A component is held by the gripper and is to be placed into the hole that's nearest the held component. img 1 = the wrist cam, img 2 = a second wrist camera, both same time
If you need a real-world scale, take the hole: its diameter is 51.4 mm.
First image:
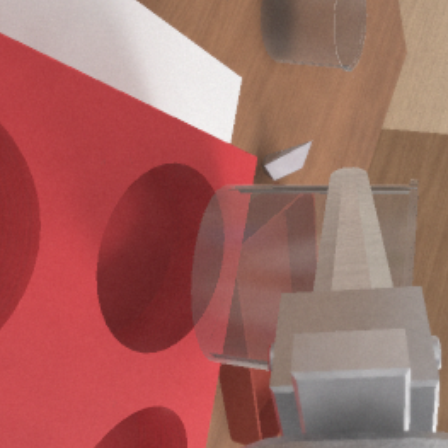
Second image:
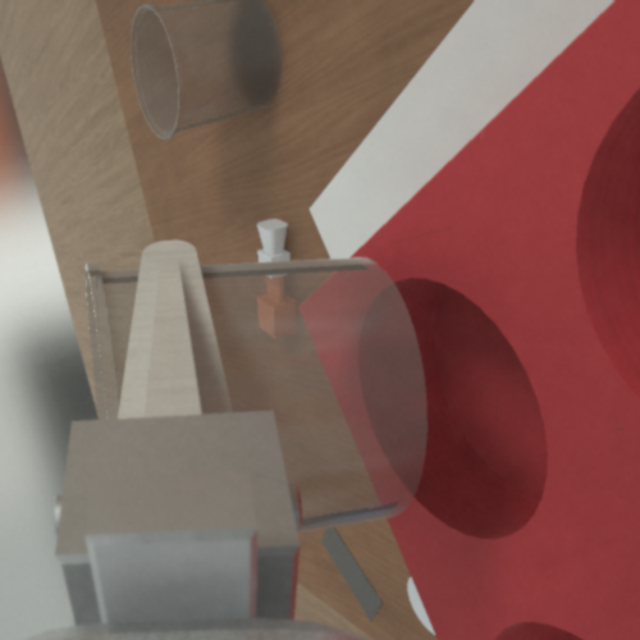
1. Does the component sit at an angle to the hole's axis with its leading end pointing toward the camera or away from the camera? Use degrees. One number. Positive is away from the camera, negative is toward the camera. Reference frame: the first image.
-12

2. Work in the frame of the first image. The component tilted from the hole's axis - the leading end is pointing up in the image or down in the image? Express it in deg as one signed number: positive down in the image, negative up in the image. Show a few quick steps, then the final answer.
Leading end at (226, 273)
30 mm back along its center line: (334, 281)
If it were straight, that would be at (326, 295)
The difference has a component of 15.2 px up in the image
At about 3.84 px/mm, that's 15.2 / 3.84 = 4.0 mm
Its tail end leans asin(4.0 / 30) = 8° that way, so its leading end points down in the image
Answer: +8

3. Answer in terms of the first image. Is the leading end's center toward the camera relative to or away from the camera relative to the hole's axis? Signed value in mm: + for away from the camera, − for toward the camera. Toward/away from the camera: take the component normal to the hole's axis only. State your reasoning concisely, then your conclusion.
The first image: leading end at (226, 273), hole at (170, 259)
The second image: leading end at (365, 387), hole at (438, 409)
Let g be the gap along the axis, d the offset away from the first image's camera, and s the offset downward in the first image
s ≈ 0.5 mm
In the first image it looks 15.3 mm out along the axis: 0.8 g + 0.61 d = 15.3
In the second image it looks -8.3 mm across the axis (down is positive): -1.0 d + 0.05 s = -8.3
Solving: g = 12.8 mm, d = 8.3 mm
Answer: +8.3

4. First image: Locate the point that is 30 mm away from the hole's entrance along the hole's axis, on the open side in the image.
(268, 280)

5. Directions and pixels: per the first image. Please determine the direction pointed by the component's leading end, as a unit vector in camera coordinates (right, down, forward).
[-0.99, -0.07, 0.16]

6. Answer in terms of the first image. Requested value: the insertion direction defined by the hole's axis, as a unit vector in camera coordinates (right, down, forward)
[-0.91, -0.18, 0.37]

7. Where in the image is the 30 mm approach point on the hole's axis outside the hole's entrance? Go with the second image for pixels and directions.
(299, 457)

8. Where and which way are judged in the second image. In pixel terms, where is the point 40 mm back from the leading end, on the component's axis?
(154, 410)

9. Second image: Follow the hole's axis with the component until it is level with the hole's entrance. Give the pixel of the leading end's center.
(423, 368)

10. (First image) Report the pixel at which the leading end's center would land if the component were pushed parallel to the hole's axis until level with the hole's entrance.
(188, 265)

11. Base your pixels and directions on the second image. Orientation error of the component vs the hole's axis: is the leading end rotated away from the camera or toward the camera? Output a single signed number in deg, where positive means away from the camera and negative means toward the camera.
-7
